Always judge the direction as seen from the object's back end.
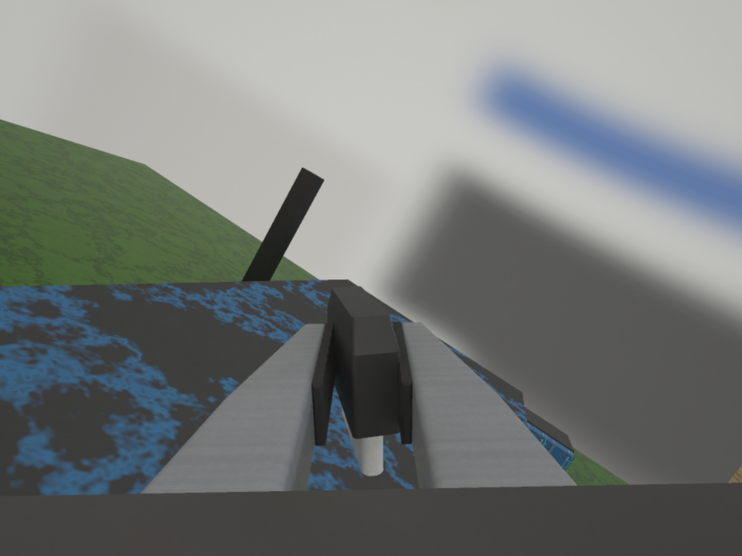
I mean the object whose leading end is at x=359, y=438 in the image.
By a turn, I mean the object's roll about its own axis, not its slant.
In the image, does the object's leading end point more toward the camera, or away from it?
Away

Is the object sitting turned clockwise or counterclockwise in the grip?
Counterclockwise

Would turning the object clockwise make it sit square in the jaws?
Yes
